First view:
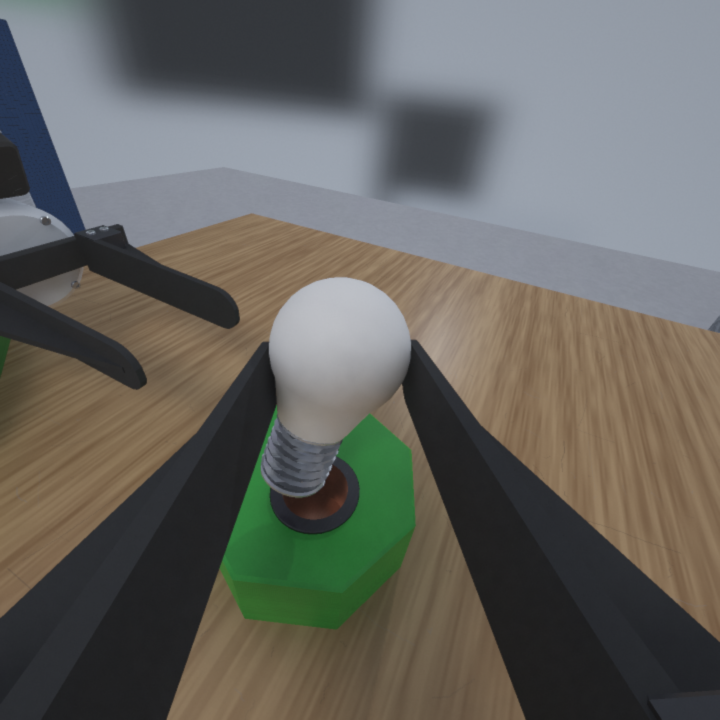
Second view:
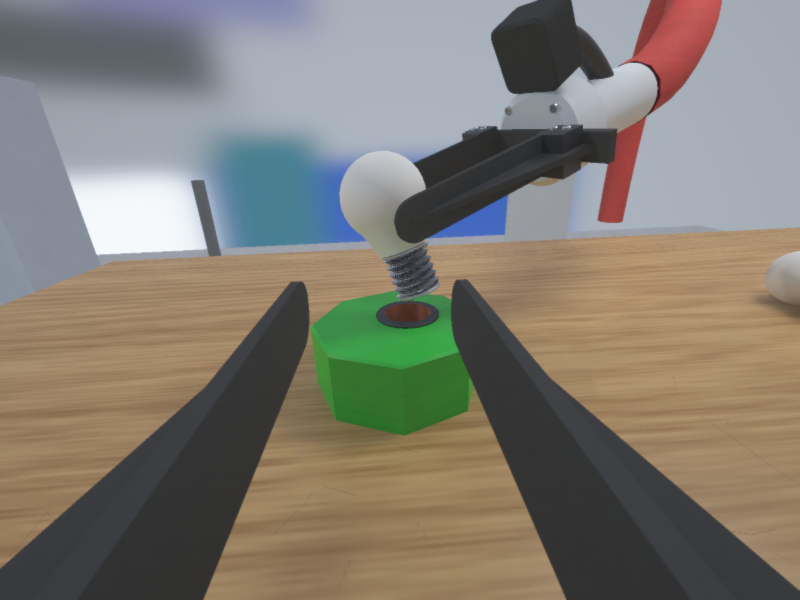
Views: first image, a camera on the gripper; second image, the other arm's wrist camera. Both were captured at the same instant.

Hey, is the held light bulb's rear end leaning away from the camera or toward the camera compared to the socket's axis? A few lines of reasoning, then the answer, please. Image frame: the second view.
If it were straight, the held light bulb would be seen about 69° from end-on
It's seen about 77° from end-on
Its rear end leans 77 - 69 = 8° away from the camera, so its lower end points toward the camera
So: Away
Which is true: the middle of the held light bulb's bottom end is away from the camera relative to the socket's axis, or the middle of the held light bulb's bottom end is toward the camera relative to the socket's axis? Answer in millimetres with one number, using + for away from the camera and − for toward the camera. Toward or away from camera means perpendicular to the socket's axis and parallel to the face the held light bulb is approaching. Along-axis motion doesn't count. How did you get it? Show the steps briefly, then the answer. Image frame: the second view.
The second view: lower end at (419, 292), socket at (407, 312)
The first view: lower end at (292, 472), socket at (315, 487)
Let g be the gap along the axis, d the offset away from the second view's camera, and s the offset to the right in the second view
s ≈ 7.2 mm
In the second view it looks 10.9 mm out along the axis: 0.91 g + 0.41 d - 0.01 s = 10.9
In the first view it looks -8.8 mm across the axis (right is positive): 0.8 d - 0.6 s = -8.8
Solving: g = 14.6 mm, d = -5.6 mm
So: -5.6
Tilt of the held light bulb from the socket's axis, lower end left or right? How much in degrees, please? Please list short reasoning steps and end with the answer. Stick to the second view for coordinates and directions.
Lower end at (419, 292)
50 mm back along its center line: (386, 206)
If it were straight, that would be at (418, 200)
The difference has a component of 32.3 px left
At about 1.93 px/mm, that's 32.3 / 1.93 = 16.7 mm
Its rear end leans asin(16.7 / 50) = 20° that way, so its lower end points right
So: 20° right
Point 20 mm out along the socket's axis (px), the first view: (316, 458)
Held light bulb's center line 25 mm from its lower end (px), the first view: (312, 420)
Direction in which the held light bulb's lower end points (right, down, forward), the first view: [-0.36, 0.86, 0.37]
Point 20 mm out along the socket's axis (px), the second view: (406, 280)
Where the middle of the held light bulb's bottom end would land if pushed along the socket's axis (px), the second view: (420, 315)
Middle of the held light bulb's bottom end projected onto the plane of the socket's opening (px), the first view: (293, 493)
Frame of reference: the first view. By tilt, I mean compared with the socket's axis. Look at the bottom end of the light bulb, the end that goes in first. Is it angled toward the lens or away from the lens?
toward
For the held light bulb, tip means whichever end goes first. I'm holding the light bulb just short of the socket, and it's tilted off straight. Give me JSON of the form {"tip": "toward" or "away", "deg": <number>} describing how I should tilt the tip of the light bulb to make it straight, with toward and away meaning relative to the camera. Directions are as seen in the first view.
{"tip": "away", "deg": 11}
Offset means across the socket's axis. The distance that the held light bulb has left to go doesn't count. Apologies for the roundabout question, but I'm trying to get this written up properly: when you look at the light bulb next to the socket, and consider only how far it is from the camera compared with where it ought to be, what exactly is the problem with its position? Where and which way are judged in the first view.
It's too close to the camera
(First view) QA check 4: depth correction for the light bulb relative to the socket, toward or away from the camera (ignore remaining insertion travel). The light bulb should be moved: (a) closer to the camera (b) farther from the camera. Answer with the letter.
b
